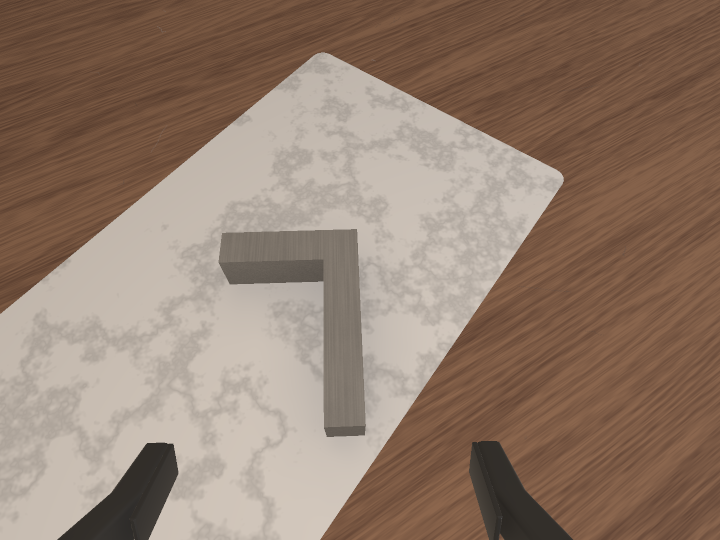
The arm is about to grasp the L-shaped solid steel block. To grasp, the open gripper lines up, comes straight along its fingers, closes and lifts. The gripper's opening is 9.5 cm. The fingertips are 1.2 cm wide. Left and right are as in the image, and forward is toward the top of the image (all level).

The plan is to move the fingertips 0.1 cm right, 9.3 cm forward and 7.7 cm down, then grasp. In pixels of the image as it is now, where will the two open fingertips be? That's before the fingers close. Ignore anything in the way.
[254, 298] and [423, 298]

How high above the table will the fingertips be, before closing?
1.4 cm

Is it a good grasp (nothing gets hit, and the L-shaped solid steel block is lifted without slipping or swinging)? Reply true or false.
true

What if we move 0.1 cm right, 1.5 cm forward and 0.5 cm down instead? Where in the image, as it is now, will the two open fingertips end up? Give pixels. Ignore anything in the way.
[191, 413] and [464, 412]

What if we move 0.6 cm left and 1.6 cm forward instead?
[168, 406] and [448, 405]
